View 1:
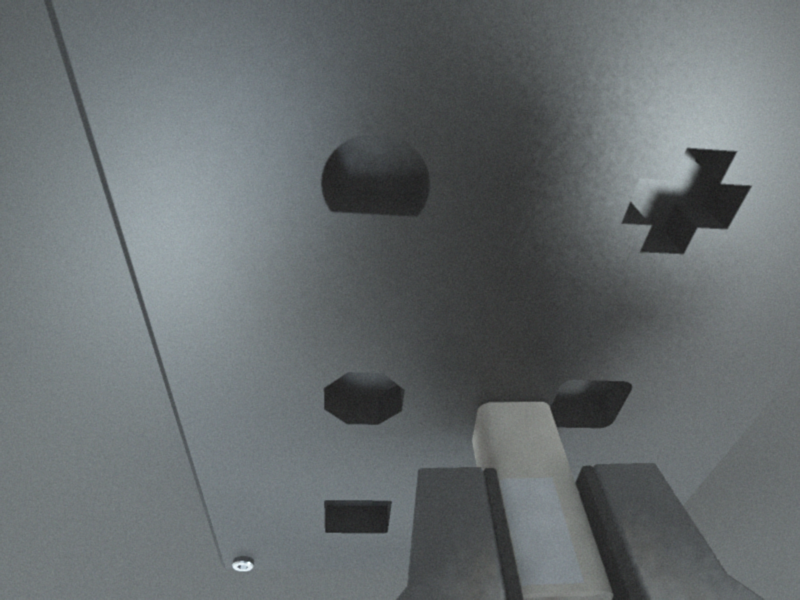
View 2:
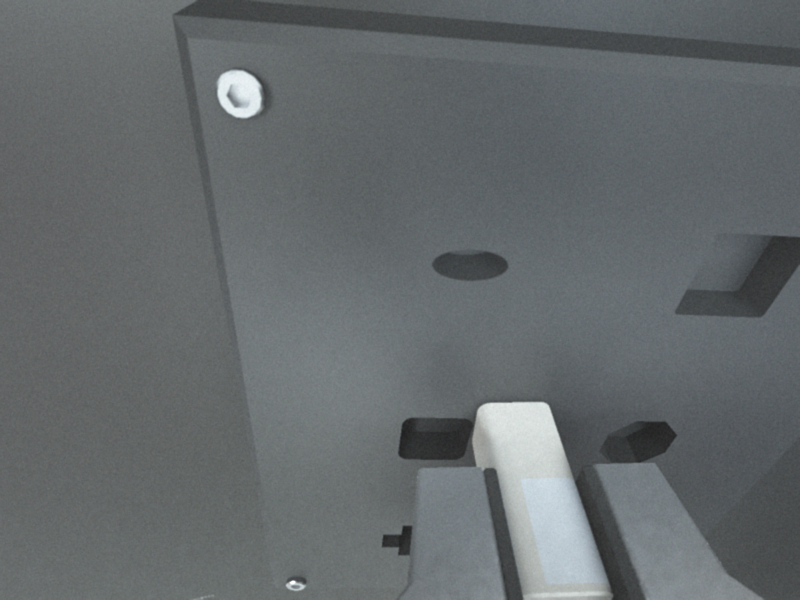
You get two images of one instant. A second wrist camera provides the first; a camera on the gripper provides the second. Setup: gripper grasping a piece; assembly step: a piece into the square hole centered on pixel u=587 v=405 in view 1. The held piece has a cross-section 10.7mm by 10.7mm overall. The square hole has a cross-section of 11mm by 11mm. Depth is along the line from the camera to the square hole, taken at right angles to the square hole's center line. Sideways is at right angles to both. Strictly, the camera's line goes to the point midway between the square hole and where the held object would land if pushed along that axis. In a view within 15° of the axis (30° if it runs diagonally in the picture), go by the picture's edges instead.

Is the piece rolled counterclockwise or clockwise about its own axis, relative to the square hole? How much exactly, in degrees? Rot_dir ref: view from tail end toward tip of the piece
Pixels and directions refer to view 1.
counterclockwise, 4 degrees

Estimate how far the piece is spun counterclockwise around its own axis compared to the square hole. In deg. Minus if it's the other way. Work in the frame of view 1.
4

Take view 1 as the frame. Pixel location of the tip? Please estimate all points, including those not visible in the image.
(509, 423)

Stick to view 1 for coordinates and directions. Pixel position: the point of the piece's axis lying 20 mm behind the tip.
(543, 557)

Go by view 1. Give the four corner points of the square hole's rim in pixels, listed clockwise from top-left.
(562, 379), (636, 381), (610, 428), (542, 427)

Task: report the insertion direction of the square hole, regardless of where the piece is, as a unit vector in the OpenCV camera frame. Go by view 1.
[-0.04, -0.63, 0.78]

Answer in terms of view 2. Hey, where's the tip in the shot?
(509, 423)

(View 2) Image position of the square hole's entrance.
(434, 439)

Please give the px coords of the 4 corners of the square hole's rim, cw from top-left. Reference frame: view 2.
(402, 417), (474, 418), (463, 460), (397, 459)

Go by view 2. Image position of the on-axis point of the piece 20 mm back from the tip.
(543, 558)

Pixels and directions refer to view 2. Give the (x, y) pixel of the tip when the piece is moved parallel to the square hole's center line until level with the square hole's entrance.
(509, 423)

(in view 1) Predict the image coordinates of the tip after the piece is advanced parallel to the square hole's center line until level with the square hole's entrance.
(509, 422)

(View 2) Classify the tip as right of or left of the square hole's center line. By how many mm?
right, 11.8 mm

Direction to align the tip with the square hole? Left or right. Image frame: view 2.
left
